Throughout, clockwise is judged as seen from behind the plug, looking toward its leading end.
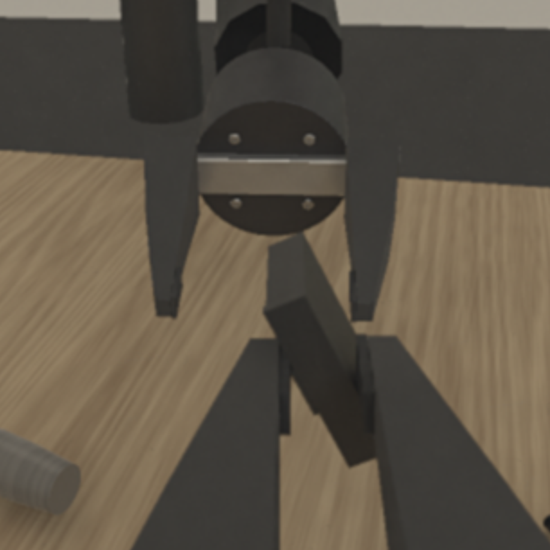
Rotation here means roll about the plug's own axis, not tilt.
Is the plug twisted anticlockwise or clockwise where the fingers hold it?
anticlockwise
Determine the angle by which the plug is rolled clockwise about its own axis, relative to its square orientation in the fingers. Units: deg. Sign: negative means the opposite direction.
-23
